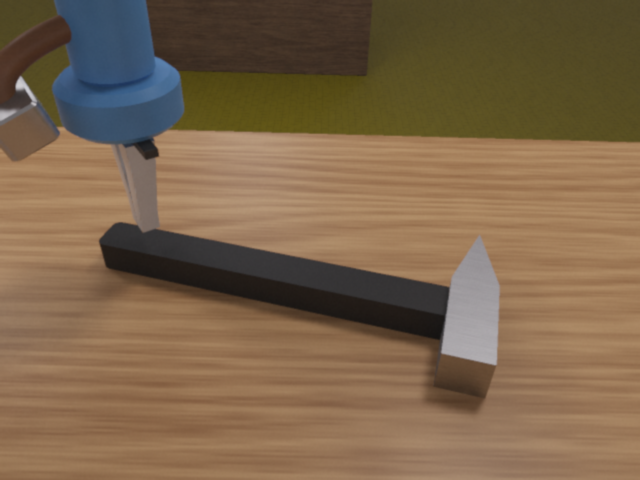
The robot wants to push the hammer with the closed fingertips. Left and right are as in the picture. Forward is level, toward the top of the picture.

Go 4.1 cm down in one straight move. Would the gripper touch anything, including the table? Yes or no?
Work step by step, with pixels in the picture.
Path of the gripper's tip: (146, 222) to (155, 266)
Height above the table: 4.2 cm to 0.1 cm
After 1.9 cm, a finger hits the hammer at (137, 239).
Answer: Yes
